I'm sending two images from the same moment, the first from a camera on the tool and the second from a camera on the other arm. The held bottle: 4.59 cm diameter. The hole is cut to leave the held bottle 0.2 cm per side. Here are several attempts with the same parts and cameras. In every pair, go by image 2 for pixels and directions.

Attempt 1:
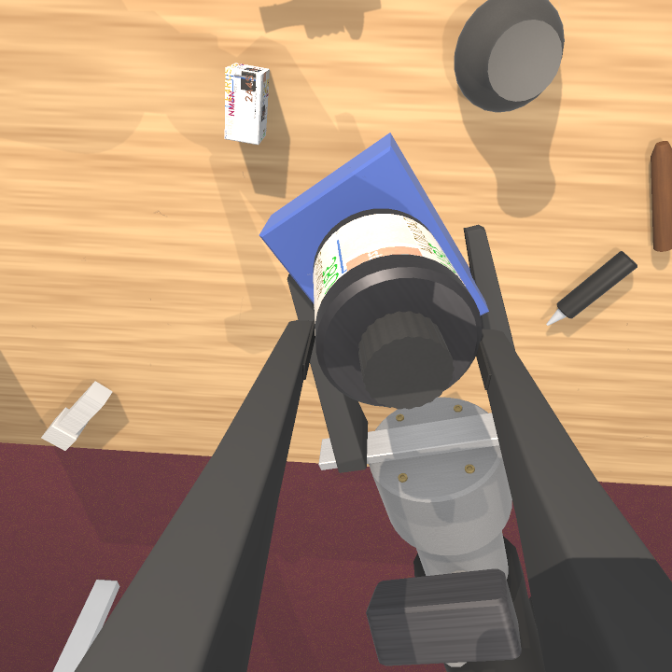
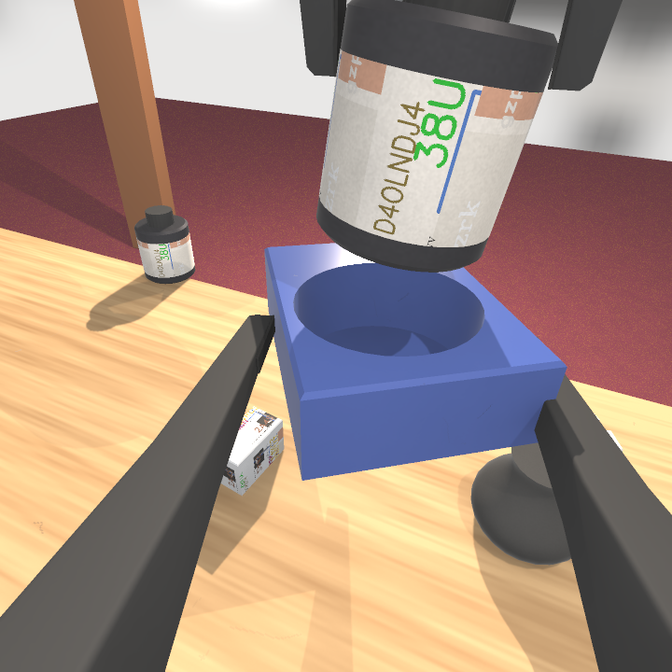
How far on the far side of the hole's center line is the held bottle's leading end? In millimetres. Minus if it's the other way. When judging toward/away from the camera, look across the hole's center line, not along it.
14.1

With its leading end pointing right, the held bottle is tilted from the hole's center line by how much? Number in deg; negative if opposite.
-8

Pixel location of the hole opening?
[387, 301]

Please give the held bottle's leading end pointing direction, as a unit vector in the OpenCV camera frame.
[-0.16, 0.81, 0.57]

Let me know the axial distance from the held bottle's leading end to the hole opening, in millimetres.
13.3 mm

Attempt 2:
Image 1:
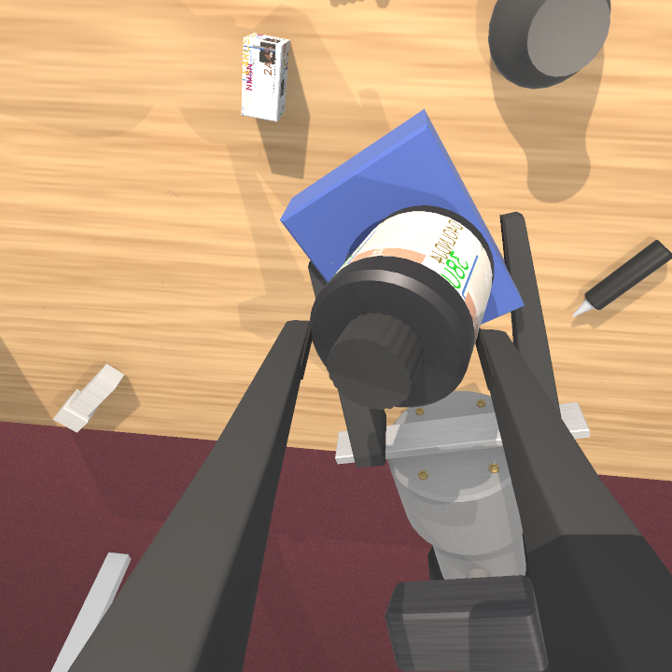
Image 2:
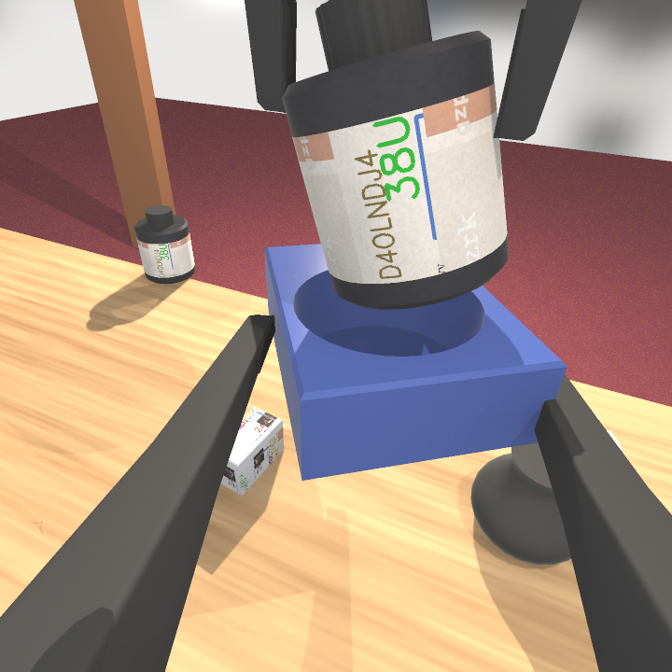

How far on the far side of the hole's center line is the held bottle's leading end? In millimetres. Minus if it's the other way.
6.3

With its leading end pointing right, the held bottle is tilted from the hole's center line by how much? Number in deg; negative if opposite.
16

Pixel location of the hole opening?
[387, 301]

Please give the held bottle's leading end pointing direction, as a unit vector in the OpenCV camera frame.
[0.24, 0.86, 0.45]

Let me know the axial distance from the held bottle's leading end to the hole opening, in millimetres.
6.2 mm

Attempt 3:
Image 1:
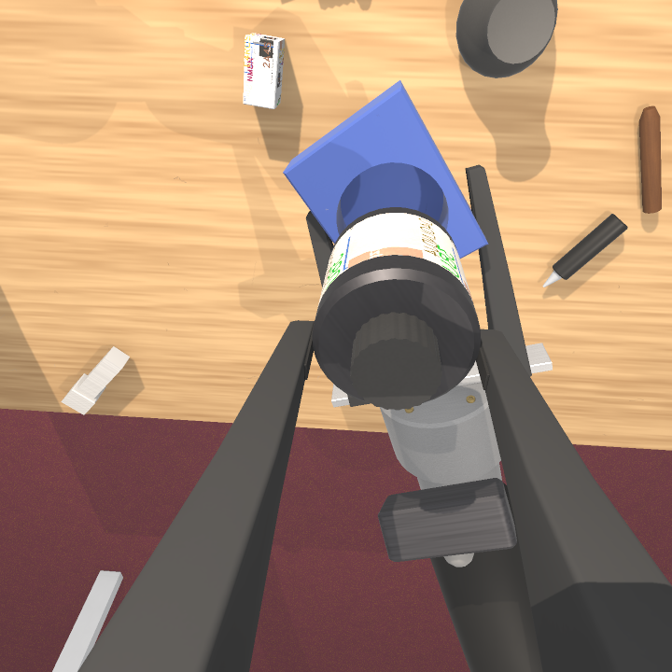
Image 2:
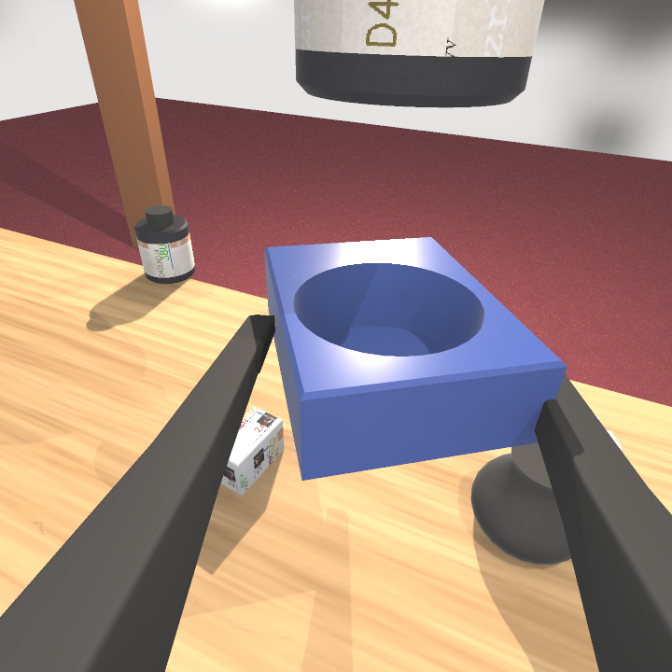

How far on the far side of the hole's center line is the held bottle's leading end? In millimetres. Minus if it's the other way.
0.0

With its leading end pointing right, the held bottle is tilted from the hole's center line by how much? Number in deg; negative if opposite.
0

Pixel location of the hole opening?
[387, 301]

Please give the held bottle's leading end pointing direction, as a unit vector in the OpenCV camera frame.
[-0.02, 0.84, 0.54]

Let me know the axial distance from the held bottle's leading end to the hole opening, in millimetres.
49.2 mm

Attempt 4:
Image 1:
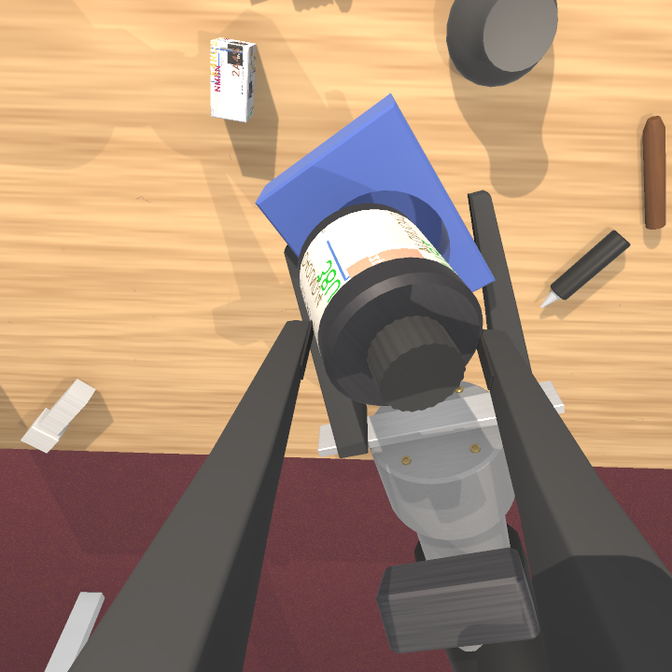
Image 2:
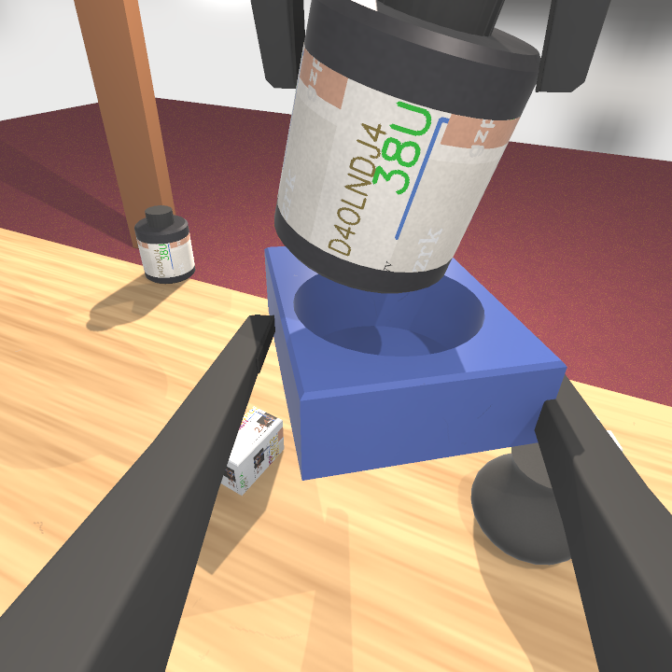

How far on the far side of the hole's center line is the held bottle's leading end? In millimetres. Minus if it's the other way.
5.5

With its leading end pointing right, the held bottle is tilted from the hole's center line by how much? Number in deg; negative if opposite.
-13

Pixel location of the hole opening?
[387, 301]

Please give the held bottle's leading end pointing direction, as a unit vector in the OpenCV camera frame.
[-0.24, 0.72, 0.65]

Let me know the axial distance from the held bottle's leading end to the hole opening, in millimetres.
13.9 mm
